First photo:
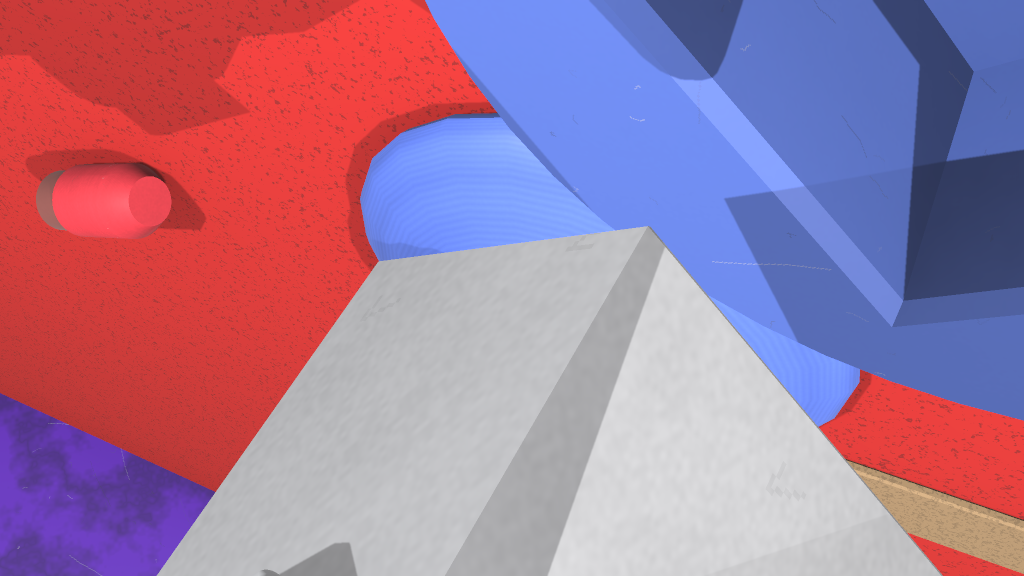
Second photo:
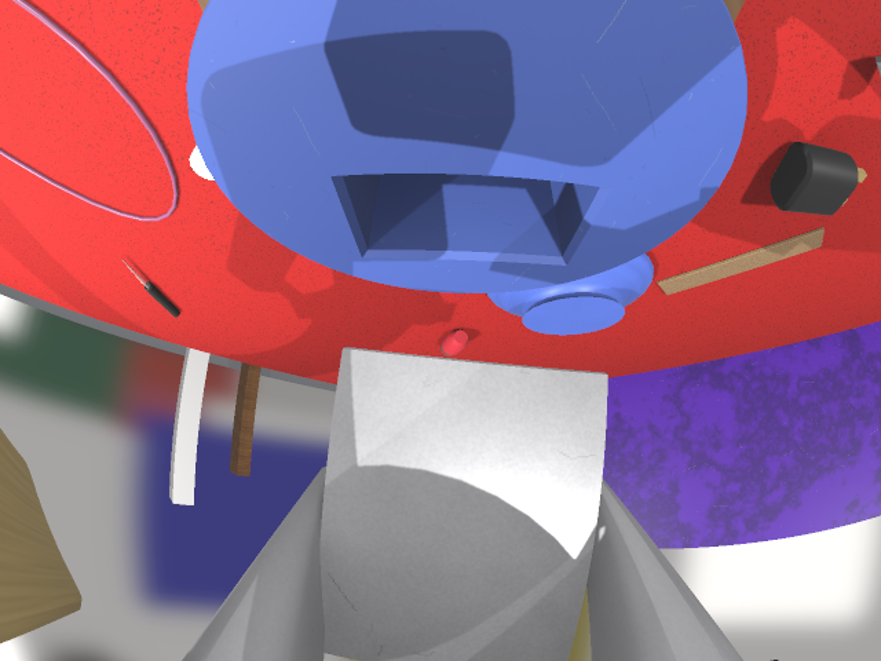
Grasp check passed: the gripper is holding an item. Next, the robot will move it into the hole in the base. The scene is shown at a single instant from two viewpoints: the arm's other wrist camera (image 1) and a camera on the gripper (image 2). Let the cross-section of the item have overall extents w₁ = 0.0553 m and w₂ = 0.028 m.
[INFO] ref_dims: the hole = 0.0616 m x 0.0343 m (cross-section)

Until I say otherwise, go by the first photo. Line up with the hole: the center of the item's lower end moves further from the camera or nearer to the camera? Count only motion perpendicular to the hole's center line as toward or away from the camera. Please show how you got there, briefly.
The first photo: leading end at (723, 482), hole at (895, 92)
The second photo: leading end at (473, 371), hole at (469, 224)
Let g be the gap along the axis, d the offset away from the first photo's camera, and s the offset to the right in the first photo
s ≈ -2.5 mm
In the first photo it looks 31.1 mm out along the axis: 0.74 g + 0.67 d + 0.01 s = 31.1
In the second photo it looks 1.0 mm across the axis (right is positive): 0.68 d + 0.73 s = 1.0
Solving: g = 38.3 mm, d = 4.2 mm
Answer: Nearer
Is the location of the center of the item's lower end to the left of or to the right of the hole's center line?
Left
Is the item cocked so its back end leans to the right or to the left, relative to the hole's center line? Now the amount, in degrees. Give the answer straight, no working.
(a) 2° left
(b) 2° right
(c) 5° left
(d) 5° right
c
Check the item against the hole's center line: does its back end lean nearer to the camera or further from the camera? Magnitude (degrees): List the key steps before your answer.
If it were straight, the item would be seen about 68° from end-on
It's seen about 67° from end-on
Its back end leans 68 - 67 = 1° nearer to the camera, so its leading end points further from the camera
Answer: 1° nearer
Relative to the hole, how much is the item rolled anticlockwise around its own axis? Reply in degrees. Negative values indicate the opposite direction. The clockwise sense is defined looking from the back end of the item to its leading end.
-1
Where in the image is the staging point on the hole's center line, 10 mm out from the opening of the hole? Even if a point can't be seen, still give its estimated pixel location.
(865, 178)
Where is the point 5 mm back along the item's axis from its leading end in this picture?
(696, 539)
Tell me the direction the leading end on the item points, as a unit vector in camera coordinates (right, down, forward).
[0.48, -0.76, 0.44]
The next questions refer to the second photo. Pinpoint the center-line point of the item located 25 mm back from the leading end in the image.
(462, 478)
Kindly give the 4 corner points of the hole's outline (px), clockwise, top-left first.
(340, 181), (601, 193), (562, 262), (367, 255)
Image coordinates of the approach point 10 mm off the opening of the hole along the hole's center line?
(469, 256)
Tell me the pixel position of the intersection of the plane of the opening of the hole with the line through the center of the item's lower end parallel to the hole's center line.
(473, 234)
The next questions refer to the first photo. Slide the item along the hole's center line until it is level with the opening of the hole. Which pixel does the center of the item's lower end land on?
(857, 114)
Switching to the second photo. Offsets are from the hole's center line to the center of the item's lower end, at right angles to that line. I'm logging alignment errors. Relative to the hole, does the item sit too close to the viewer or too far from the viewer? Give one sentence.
It sits too far from the viewer.
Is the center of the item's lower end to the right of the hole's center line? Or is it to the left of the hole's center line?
Right
